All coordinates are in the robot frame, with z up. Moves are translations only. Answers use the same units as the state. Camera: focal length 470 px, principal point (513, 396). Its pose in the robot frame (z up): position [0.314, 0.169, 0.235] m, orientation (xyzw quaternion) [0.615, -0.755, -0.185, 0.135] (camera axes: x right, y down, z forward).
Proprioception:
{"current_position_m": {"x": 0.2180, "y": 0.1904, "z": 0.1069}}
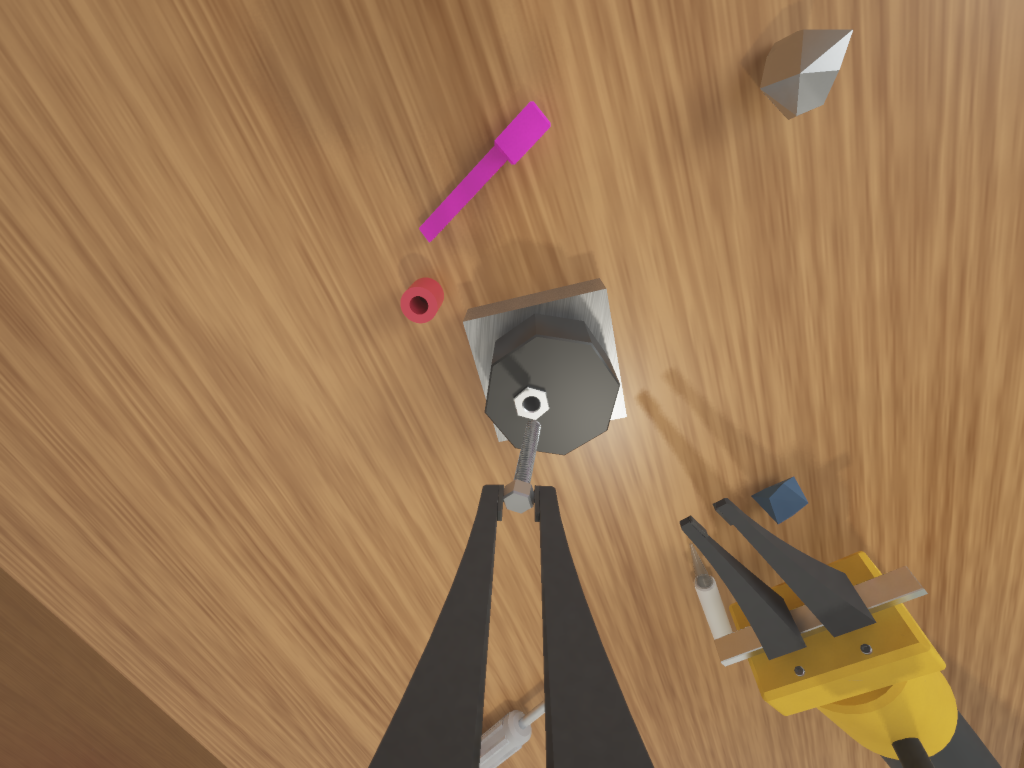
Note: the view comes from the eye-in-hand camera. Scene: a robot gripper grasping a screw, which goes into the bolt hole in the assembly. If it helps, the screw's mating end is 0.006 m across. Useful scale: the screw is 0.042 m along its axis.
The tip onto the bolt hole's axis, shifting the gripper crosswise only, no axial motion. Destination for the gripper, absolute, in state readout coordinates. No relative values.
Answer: {"x": 0.2188, "y": 0.1910, "z": 0.1069}

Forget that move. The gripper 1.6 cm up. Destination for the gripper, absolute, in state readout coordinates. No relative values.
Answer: {"x": 0.2180, "y": 0.1904, "z": 0.1229}
